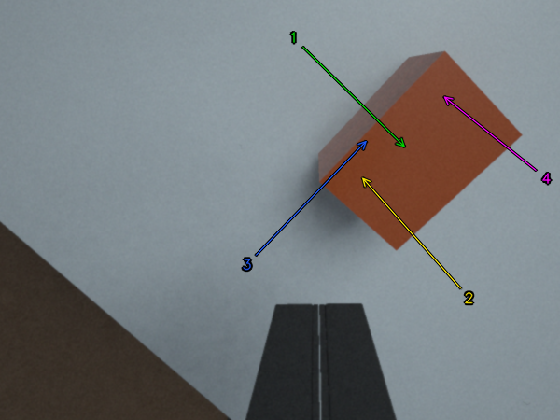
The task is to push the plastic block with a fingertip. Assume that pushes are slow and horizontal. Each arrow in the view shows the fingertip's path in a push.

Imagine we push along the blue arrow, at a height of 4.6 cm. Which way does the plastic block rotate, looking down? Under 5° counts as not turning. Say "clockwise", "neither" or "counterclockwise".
clockwise
